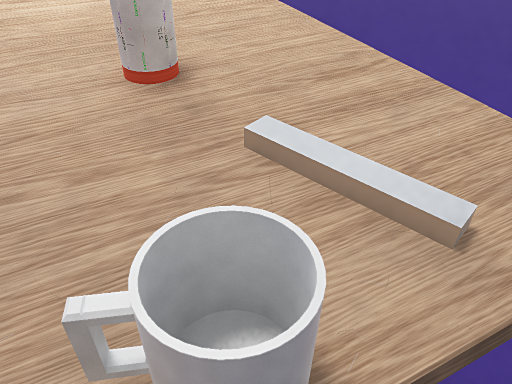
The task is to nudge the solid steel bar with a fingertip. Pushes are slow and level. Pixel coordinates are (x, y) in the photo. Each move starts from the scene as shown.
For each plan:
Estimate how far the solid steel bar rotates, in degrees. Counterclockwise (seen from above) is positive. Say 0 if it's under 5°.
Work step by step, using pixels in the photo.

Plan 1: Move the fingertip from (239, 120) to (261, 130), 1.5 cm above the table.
Center of mass: (345, 172)
Looking along the push, its line passes 0.2 cm right of the center of mass.
That leaves almost no lever to turn it.
Answer: 0

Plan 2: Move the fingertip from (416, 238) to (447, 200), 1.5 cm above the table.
Center of mass: (345, 172)
Looking along the push, its line passes 7.7 cm right of the center of mass.
Pushing on the right turns it counterclockwise.
Answer: 17

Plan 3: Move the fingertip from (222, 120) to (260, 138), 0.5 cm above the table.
Center of mass: (345, 172)
The line of the push goes through the center of mass.
That leaves almost no lever to turn it.
Answer: 0
